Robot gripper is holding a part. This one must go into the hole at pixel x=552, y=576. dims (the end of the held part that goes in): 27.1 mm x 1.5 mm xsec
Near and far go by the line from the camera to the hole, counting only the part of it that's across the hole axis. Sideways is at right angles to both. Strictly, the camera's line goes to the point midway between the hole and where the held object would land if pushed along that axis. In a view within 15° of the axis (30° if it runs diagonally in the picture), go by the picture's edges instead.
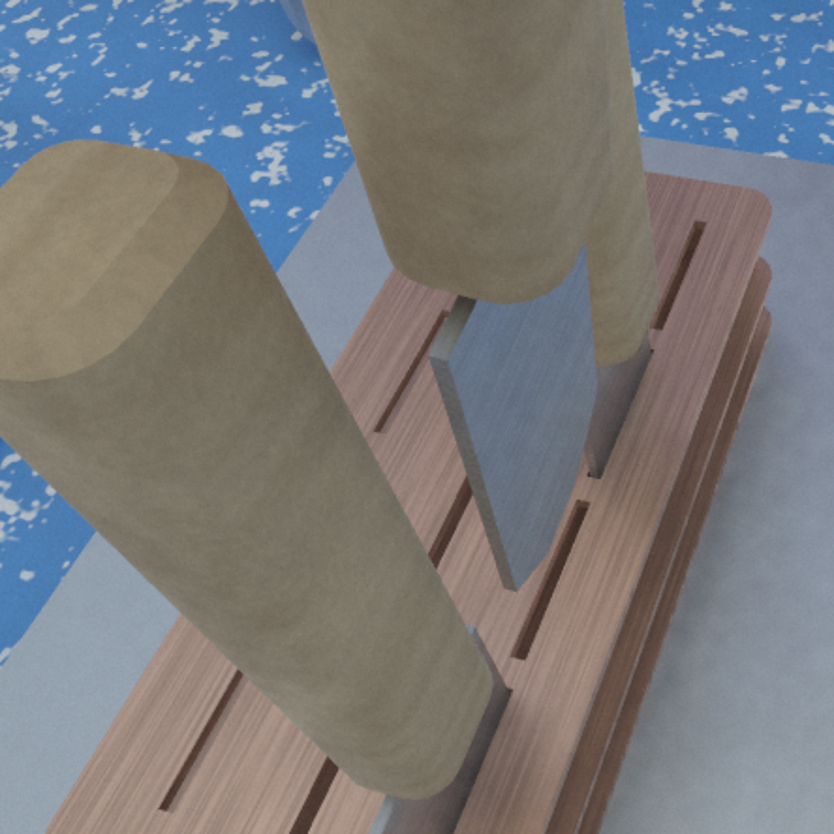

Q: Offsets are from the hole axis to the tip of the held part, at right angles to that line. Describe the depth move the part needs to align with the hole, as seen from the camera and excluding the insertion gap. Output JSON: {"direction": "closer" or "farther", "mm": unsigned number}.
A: {"direction": "farther", "mm": 11.7}

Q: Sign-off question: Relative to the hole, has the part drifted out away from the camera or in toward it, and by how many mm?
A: In toward the camera, 11.7 mm

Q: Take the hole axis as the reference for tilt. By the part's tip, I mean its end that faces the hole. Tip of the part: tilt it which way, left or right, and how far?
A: 3° to the right

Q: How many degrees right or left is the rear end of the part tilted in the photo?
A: 3° right.

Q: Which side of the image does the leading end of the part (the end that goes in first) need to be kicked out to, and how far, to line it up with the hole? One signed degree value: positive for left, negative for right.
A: -3°

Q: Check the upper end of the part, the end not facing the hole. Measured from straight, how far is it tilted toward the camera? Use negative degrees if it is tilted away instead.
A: 7°

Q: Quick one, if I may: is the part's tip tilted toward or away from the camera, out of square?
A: Away

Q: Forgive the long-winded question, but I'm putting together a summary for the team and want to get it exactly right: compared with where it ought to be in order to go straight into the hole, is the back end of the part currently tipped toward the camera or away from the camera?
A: Toward

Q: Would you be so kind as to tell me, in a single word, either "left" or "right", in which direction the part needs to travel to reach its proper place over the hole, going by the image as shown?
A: left
